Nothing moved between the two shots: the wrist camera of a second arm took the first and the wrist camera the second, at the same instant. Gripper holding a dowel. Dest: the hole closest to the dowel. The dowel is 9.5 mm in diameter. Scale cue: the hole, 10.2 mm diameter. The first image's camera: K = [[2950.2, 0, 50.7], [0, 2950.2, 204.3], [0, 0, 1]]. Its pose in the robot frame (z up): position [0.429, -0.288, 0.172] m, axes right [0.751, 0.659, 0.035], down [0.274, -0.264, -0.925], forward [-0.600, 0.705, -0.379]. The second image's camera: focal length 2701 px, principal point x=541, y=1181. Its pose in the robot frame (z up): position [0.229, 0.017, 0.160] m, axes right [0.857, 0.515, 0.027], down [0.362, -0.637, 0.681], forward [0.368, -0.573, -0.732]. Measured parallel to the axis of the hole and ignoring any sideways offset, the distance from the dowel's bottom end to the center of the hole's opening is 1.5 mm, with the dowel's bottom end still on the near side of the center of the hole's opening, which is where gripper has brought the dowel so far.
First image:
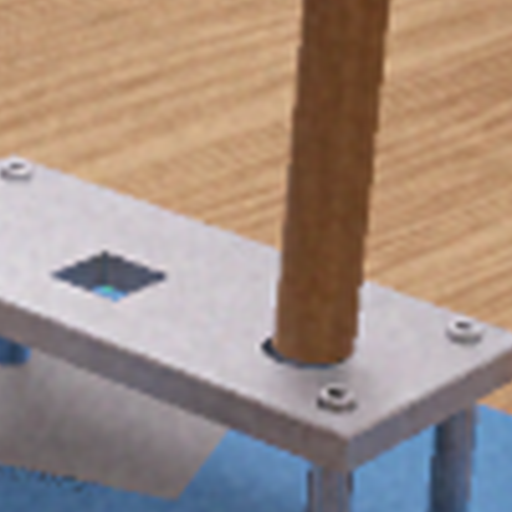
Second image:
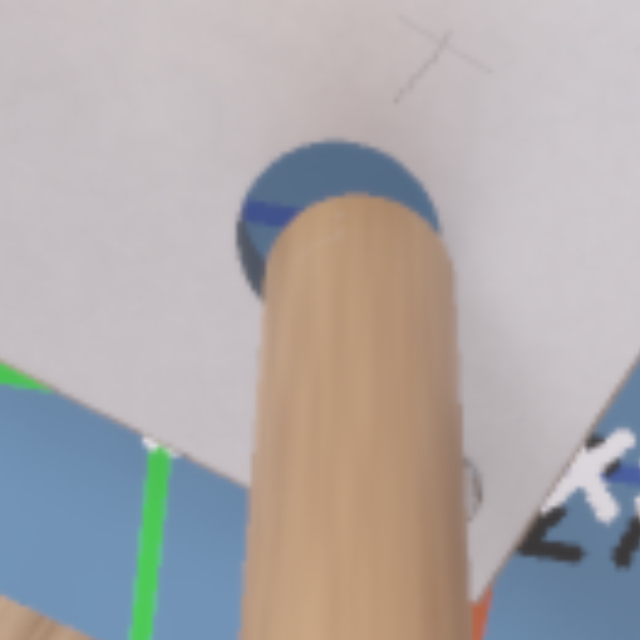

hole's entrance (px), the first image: x=305, y=349
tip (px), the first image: x=314, y=345
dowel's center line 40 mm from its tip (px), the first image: x=345, y=12
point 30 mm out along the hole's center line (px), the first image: x=324, y=103
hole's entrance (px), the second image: x=339, y=242
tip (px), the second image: x=360, y=288
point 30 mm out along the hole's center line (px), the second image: x=319, y=550
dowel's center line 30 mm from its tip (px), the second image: x=357, y=607
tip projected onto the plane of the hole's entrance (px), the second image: x=360, y=275
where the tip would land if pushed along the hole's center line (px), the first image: x=313, y=357
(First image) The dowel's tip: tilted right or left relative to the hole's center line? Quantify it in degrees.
left, 1°
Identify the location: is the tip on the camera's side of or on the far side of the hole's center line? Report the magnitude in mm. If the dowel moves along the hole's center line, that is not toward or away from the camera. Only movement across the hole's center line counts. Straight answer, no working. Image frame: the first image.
camera's side, 1.8 mm
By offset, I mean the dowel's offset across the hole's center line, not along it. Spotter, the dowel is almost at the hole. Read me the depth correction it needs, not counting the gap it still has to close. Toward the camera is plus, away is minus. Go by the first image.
-1.8 mm
